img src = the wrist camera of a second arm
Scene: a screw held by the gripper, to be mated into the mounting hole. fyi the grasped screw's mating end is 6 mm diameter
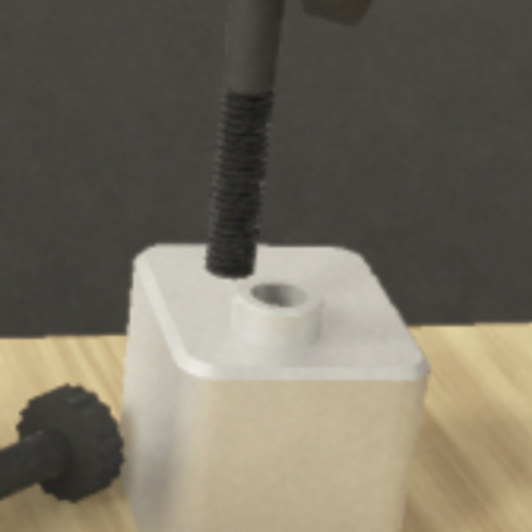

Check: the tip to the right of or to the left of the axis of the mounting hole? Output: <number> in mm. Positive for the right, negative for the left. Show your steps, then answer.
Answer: Tip at (229, 270), mounting hole at (279, 294)
Gap along the axis ≈ 4.4 mm
Pushed straight in, it lands at (225, 306)
Its miss has a component of 52.5 px to the left
Scale that way ≈ 8.63 px/mm
Offset = 52.5 / 8.63 = 6.1 mm
Final answer: -6.1
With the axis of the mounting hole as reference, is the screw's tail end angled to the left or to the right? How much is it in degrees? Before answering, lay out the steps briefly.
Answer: Tip at (229, 270)
20 mm back along its center line: (247, 95)
If it were straight, that would be at (250, 96)
The difference has a component of 3.2 px to the left
At about 9.23 px/mm, that's 3.2 / 9.23 = 0.3 mm
Its tail end leans asin(0.3 / 20) = 1° that way, so its tip points to the right
Final answer: Left, 1°
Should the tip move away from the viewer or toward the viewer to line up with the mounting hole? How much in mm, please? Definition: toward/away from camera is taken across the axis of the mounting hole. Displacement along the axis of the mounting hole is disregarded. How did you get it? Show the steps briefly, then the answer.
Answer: Tip at (229, 270), mounting hole at (279, 294)
Gap along the axis ≈ 4.4 mm
Pushed straight in, it lands at (225, 306)
Its miss has a component of 17.9 px toward the viewer
Scale that way ≈ 3.49 px/mm
Offset = 17.9 / 3.49 = 5.1 mm
Final answer: Away, 5.1 mm
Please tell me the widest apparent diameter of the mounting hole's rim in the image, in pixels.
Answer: 58 px
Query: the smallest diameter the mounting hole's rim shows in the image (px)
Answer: 23 px
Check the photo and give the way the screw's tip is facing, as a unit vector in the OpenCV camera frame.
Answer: [-0.07, 0.82, 0.56]
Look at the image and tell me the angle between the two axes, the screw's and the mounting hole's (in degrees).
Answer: 1°
